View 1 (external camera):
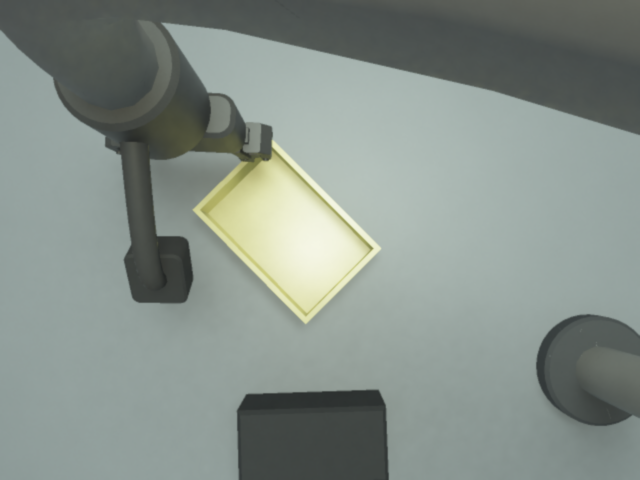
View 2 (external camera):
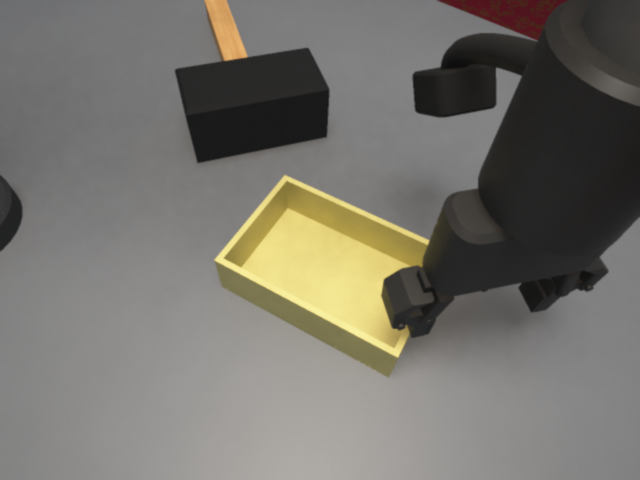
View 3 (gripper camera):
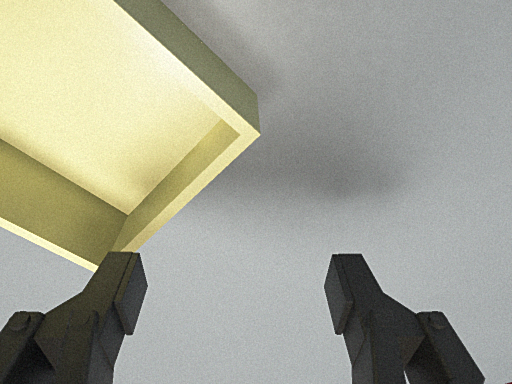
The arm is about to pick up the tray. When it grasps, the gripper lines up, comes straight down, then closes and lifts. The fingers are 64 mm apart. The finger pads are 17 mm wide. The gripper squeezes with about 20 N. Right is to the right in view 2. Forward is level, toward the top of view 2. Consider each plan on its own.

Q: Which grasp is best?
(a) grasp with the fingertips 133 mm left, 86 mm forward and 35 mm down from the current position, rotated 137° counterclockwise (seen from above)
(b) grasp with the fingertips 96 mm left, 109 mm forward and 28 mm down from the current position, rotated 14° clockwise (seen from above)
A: (a)

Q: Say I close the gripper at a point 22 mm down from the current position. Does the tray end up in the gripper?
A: No.

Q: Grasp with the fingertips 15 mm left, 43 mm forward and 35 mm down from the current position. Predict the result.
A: It's held firmly, and lifts cleanly.

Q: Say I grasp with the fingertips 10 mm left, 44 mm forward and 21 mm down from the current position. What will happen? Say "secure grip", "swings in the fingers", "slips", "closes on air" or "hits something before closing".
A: secure grip

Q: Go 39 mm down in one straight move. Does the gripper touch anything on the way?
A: Yes.

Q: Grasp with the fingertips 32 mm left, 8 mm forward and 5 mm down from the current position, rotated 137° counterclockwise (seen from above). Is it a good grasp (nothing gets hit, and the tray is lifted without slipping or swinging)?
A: No
